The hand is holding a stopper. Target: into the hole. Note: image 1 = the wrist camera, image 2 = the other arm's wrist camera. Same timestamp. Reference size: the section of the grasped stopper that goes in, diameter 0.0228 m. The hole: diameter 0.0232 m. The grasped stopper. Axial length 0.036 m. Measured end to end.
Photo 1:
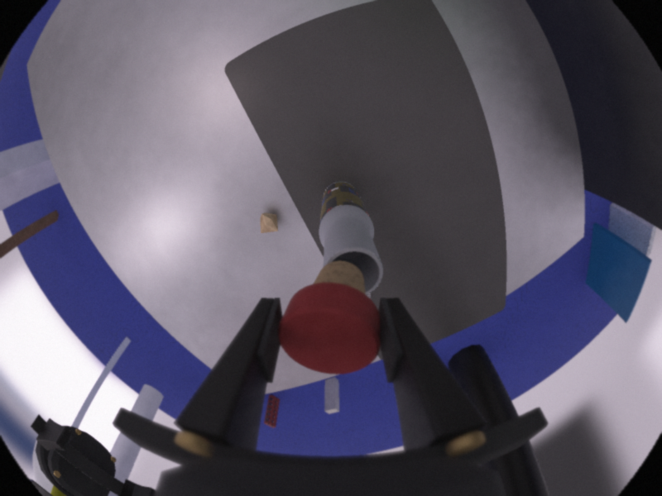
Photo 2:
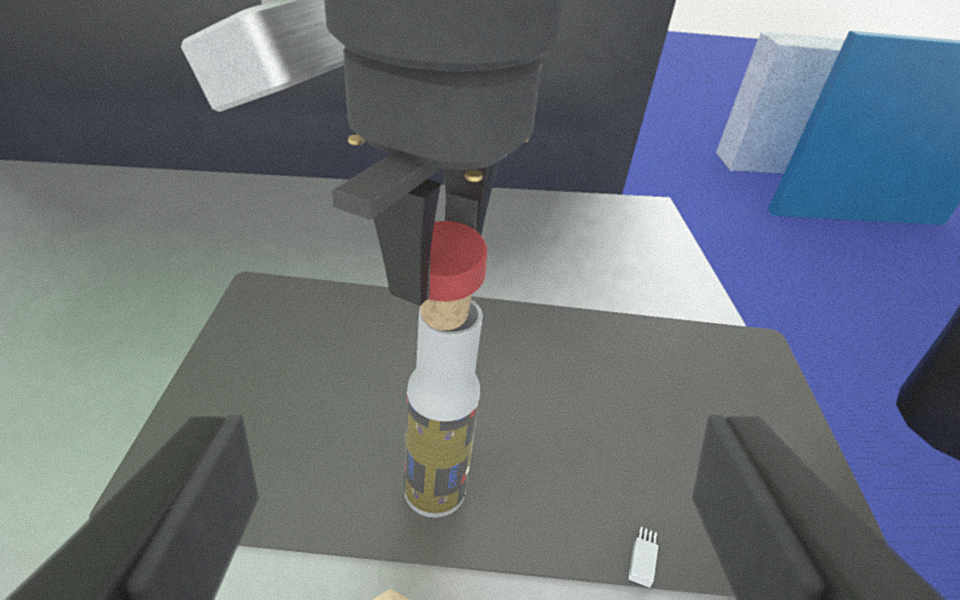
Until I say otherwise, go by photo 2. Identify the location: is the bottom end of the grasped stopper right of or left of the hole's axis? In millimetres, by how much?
Left, 2.5 mm
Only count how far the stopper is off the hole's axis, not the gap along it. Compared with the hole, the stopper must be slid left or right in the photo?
Right
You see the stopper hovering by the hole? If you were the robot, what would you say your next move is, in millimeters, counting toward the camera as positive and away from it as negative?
-4.9 mm
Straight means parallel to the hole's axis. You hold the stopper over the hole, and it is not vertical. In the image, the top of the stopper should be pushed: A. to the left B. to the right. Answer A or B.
B
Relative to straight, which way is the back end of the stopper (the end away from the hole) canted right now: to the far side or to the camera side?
Camera side
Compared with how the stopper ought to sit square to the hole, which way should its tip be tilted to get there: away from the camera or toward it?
Toward it
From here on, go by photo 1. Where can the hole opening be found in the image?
(353, 274)
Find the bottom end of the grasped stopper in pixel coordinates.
(341, 280)
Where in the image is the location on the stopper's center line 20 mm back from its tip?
(334, 312)
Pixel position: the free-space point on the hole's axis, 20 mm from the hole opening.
(357, 304)
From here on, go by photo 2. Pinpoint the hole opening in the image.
(450, 312)
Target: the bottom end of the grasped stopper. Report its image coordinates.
(444, 312)
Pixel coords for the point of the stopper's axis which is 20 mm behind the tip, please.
(444, 278)
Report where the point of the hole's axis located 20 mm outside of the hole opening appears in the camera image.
(454, 275)
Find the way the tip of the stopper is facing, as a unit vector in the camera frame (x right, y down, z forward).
[-0.03, 0.68, 0.73]
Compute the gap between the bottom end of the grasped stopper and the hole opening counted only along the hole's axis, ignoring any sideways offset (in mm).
4.4 mm
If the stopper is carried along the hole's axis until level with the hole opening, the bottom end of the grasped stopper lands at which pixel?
(444, 320)
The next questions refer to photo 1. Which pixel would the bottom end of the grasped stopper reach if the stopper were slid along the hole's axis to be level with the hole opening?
(340, 274)
